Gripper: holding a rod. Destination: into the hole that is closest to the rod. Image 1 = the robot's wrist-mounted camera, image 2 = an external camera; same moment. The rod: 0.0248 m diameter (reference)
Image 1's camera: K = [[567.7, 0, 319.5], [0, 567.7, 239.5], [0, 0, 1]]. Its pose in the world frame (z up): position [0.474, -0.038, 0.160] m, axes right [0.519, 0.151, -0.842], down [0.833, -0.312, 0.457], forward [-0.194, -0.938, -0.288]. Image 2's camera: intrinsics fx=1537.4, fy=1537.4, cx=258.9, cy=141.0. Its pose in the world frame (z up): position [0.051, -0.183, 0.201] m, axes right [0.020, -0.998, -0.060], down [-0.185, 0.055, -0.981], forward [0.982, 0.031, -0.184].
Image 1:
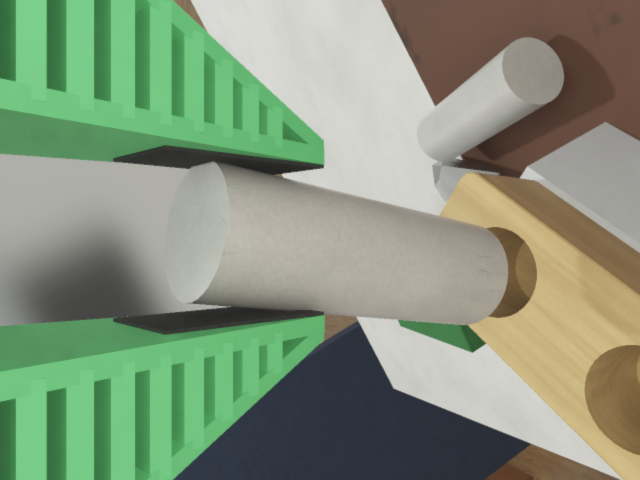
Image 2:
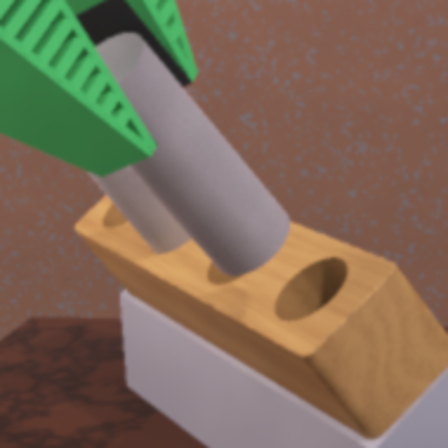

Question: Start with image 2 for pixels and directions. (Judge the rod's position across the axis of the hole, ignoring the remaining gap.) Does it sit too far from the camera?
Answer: Yes.

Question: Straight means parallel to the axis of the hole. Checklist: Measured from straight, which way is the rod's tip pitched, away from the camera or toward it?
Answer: The tip is pitched 9° away from the camera.

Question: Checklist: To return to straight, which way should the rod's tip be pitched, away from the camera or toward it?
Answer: The tip should be pitched 9° toward the camera.
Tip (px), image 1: x=464, y=274
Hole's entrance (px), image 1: x=494, y=272
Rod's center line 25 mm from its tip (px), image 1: x=391, y=262
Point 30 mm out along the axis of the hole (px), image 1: x=426, y=277
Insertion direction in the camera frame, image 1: [0.75, 0.00, 0.66]
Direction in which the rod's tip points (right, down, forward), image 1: [0.79, 0.14, 0.59]
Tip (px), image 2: x=252, y=241
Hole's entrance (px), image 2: x=310, y=288
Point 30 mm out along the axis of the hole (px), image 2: x=252, y=214
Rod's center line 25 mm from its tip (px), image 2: x=203, y=184
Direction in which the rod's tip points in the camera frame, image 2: [0.53, 0.66, 0.53]
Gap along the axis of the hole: 0.0220 m
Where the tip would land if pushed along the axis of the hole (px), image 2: x=295, y=294
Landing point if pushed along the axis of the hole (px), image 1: x=512, y=270

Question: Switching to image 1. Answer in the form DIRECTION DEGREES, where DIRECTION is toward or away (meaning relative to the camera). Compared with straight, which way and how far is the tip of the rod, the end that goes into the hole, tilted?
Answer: toward 4

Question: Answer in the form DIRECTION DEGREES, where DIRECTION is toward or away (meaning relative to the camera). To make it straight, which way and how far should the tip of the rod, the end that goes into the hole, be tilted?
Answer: away 4
